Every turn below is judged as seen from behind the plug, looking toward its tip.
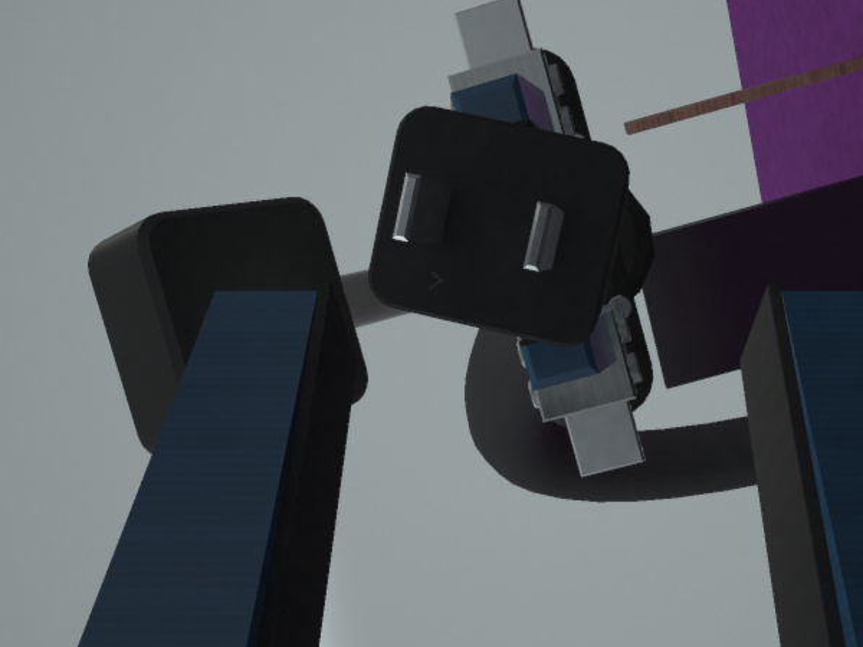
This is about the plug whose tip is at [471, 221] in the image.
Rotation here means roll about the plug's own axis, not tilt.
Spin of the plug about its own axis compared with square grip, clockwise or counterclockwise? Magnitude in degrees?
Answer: Counterclockwise, 28°
